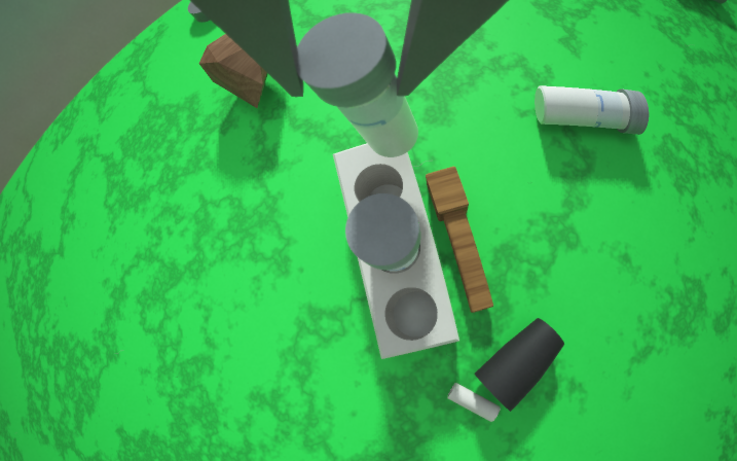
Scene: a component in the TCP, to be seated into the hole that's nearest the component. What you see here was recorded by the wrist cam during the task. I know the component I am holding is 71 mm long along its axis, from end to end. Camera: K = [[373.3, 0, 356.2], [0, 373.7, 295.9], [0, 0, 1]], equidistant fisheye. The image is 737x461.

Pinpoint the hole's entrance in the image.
(378, 186)

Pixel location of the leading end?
(392, 134)

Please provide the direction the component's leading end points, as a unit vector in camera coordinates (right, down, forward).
[0.31, -0.02, 0.95]

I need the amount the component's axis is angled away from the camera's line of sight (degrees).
26°

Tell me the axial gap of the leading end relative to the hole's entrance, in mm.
23 mm

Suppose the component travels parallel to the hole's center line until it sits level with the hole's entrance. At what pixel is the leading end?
(398, 154)

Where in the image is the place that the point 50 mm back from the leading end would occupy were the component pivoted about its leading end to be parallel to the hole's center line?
(372, 70)

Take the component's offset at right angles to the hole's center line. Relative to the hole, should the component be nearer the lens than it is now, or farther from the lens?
Nearer

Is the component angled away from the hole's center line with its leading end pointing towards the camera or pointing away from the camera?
away

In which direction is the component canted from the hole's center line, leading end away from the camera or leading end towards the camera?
away

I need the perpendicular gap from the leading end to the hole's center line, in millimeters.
21 mm
